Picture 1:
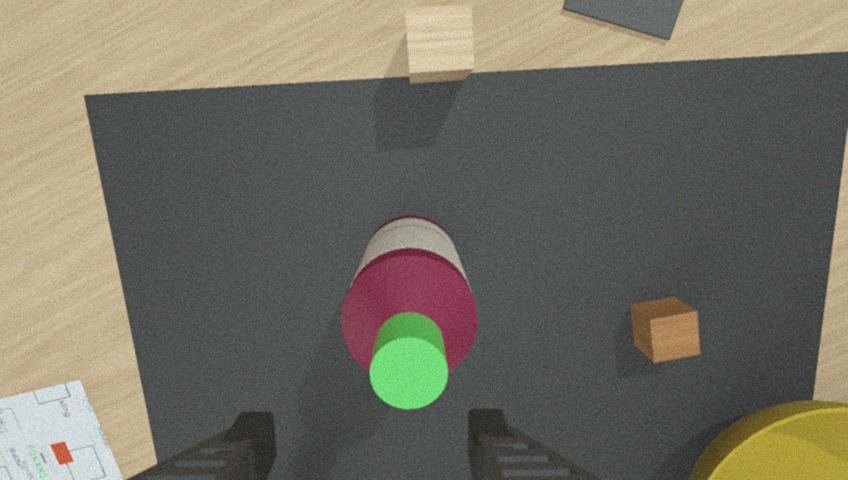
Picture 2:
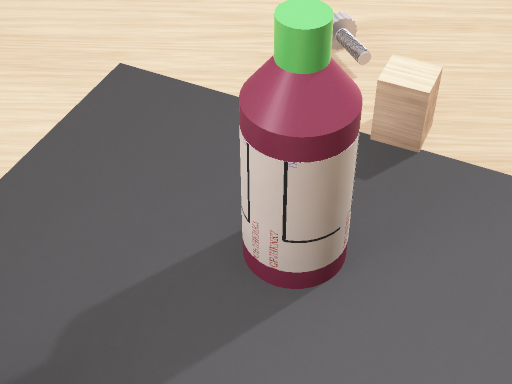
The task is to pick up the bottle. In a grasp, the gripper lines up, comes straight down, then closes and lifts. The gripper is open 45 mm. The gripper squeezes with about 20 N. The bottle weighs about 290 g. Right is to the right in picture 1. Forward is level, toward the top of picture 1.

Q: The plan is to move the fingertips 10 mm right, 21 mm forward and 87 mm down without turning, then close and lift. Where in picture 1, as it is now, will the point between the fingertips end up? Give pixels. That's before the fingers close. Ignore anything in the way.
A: (413, 256)

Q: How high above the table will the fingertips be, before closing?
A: 135 mm

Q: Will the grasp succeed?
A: No.

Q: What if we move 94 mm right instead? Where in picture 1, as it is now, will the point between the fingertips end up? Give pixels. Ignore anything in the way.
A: (767, 427)

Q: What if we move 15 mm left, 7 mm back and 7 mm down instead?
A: (314, 439)

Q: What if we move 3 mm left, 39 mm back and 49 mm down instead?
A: (378, 446)

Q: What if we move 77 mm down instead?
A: (388, 314)
